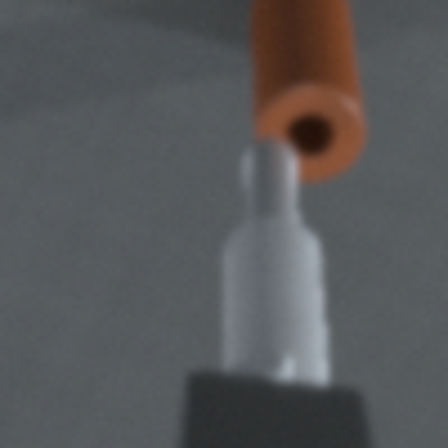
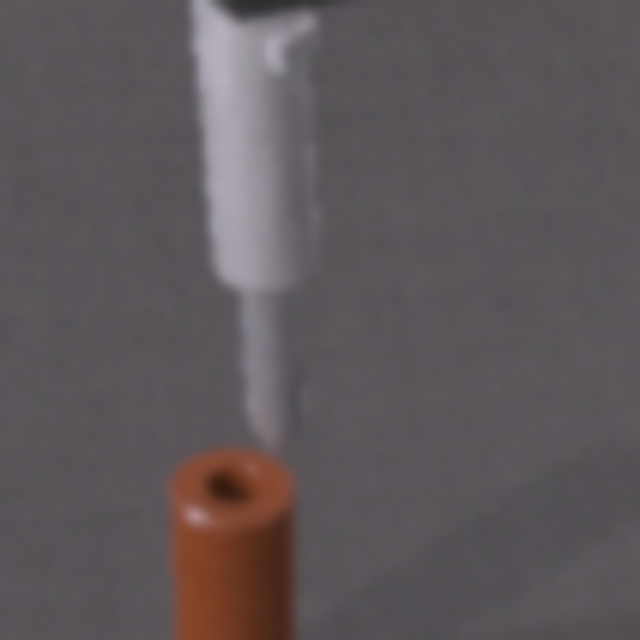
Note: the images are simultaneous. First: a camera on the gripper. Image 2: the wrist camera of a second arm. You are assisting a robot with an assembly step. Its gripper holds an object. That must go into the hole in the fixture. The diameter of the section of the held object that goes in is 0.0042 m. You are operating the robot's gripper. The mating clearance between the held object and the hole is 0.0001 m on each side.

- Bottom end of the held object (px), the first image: (269, 144)
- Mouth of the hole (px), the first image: (309, 136)
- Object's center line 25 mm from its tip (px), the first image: (274, 335)
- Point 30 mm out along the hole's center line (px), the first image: (326, 331)
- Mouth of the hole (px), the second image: (233, 484)
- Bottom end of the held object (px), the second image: (279, 444)
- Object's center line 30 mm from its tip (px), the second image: (254, 73)
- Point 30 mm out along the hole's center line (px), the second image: (226, 140)
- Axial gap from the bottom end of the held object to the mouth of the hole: 3 mm
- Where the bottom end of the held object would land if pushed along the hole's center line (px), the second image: (279, 475)
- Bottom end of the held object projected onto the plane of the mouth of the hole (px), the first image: (268, 127)

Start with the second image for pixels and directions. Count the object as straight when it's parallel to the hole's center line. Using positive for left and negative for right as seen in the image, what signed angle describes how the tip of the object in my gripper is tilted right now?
-3°

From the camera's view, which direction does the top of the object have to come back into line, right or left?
Right

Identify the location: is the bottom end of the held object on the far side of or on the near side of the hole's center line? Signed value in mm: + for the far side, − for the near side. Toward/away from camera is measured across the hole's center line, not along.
1

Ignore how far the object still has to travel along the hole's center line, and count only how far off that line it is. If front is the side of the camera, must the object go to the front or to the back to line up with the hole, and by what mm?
To the front, 1 mm.

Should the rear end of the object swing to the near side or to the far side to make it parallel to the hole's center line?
Near side

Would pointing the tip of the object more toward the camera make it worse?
Yes

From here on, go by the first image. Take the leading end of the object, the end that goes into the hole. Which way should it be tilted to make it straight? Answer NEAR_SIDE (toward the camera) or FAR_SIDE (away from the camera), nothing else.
FAR_SIDE

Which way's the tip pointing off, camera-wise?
Toward the camera.
